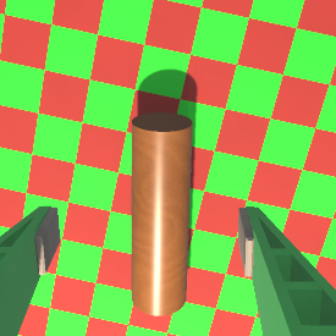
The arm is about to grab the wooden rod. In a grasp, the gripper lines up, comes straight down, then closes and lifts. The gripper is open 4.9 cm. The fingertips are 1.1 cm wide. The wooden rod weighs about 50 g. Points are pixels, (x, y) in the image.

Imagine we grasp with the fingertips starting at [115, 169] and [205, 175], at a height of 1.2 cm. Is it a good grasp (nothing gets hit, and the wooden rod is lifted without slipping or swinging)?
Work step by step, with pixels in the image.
Way in: clear.
The fingers overlap it by 2.0 cm from their tips.
Width at the pads: 3.1 cm
Once gripped, the pads press on it head-on.
Weight: about 50 g
Center of mass: [160, 213], 2.3 cm horizontally from the middle of where it's gripped
The pads can hold that.
Answer: Yes
